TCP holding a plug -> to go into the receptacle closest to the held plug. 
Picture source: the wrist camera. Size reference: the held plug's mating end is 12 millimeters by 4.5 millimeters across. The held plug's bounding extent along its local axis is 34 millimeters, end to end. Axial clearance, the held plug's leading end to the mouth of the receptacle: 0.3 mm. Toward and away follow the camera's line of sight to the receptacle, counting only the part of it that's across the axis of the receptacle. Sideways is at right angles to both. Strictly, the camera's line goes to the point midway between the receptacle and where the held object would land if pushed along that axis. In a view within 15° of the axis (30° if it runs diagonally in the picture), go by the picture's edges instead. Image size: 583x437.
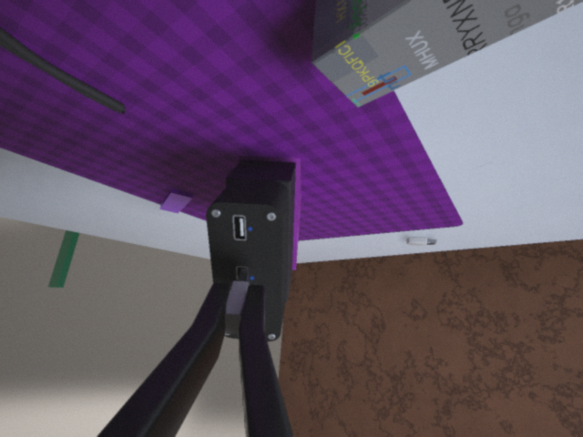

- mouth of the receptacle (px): [242, 277]
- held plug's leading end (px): [244, 277]
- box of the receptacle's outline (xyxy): [237, 266, 247, 286]
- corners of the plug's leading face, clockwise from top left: [240, 268], [249, 268], [249, 287], [241, 286]
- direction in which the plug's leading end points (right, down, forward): [0.02, -0.43, 0.90]
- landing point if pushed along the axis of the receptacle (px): [245, 277]
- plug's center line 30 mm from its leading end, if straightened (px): [229, 318]
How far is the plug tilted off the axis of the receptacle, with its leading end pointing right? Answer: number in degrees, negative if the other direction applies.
-4
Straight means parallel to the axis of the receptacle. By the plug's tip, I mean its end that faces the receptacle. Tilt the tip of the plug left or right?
Right
